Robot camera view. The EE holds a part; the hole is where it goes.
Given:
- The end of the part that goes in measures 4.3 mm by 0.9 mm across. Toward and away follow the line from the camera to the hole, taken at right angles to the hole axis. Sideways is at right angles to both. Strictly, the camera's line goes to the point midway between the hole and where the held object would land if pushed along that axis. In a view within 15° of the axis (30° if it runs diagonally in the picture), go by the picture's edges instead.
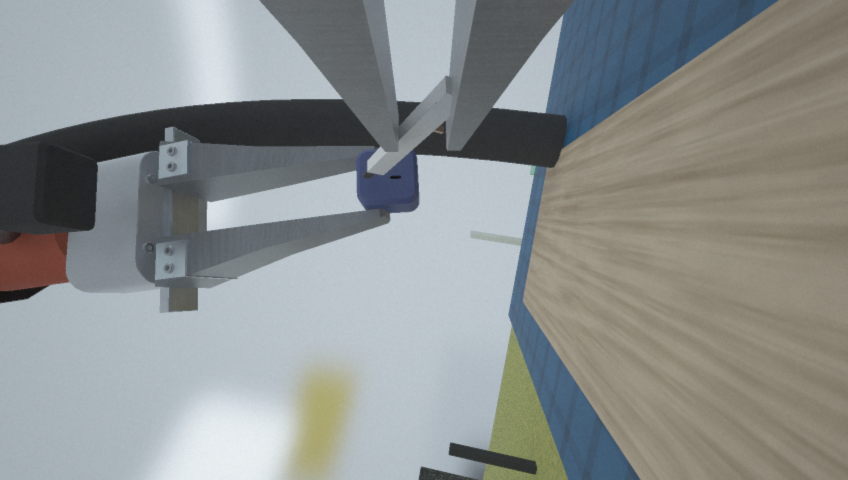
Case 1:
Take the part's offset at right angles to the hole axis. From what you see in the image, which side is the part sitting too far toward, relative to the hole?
The left
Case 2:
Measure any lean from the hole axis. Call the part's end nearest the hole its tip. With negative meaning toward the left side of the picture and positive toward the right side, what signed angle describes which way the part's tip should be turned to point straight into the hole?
+27.5°
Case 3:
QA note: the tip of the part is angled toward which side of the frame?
Left
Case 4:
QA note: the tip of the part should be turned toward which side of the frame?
Right
